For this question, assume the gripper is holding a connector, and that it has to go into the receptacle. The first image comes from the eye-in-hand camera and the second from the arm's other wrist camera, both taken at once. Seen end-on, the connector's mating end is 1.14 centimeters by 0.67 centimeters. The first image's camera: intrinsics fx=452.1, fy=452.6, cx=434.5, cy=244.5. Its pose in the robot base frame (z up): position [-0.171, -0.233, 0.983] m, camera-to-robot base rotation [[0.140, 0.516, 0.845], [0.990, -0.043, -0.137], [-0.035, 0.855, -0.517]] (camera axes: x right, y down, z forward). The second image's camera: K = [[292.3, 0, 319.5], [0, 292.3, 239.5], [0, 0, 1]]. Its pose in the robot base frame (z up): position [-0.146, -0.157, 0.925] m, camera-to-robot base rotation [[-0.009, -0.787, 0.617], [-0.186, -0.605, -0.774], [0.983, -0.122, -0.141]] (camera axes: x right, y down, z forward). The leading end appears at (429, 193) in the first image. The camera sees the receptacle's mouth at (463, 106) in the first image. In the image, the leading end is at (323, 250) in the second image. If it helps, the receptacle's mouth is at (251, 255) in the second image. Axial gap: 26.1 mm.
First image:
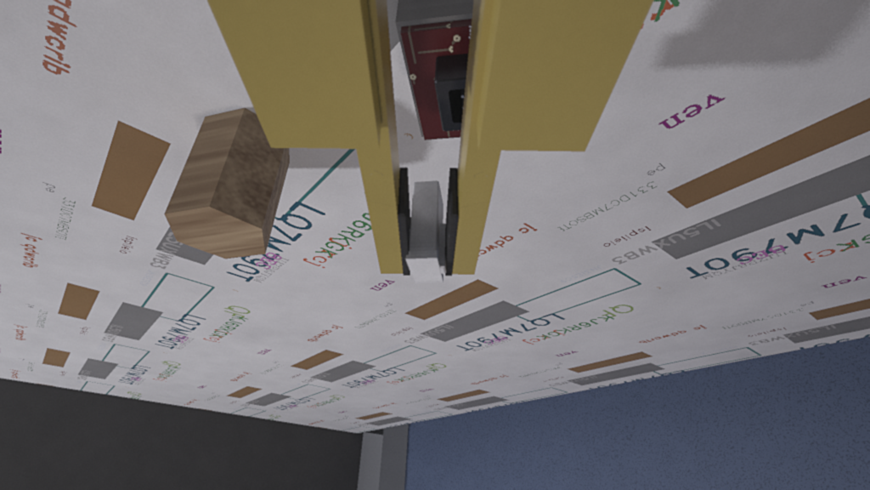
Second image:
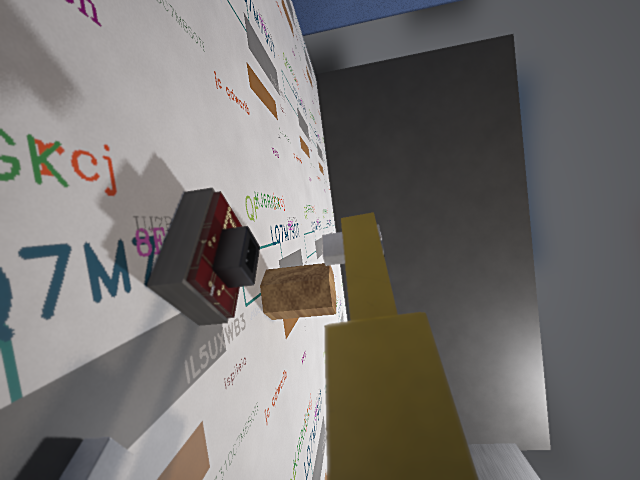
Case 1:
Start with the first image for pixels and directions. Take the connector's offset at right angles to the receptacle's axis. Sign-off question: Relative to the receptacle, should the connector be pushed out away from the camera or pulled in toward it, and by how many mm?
In toward the camera, 6.8 mm
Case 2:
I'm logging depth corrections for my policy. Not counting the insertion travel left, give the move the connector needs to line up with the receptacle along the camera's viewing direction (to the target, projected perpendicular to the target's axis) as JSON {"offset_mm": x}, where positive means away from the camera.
{"offset_mm": -6.8}
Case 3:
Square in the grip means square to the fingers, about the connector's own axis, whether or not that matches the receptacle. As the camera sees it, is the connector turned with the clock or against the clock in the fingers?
against
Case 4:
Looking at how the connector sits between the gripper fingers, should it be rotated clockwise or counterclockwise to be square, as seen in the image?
Clockwise
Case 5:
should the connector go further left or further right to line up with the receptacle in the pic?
further right
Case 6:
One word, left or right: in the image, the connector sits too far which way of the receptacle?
left
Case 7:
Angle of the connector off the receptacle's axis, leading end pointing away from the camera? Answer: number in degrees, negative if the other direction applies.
-1
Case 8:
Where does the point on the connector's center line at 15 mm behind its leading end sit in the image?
(426, 242)
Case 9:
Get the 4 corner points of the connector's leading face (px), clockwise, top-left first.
(412, 181), (438, 179), (443, 205), (419, 206)
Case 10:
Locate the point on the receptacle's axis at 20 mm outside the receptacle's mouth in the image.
(463, 160)
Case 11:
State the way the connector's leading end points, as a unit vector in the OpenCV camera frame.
[0.03, -0.86, 0.51]
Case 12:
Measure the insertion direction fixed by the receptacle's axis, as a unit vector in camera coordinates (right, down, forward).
[0.03, -0.86, 0.52]
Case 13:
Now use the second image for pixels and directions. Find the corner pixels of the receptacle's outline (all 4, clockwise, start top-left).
(249, 236), (256, 248), (252, 274), (245, 263)
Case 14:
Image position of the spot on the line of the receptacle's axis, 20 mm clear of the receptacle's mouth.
(302, 249)
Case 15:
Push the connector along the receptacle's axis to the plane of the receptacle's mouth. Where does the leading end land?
(261, 257)
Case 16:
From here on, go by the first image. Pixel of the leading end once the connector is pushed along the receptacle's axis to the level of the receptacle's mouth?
(432, 123)
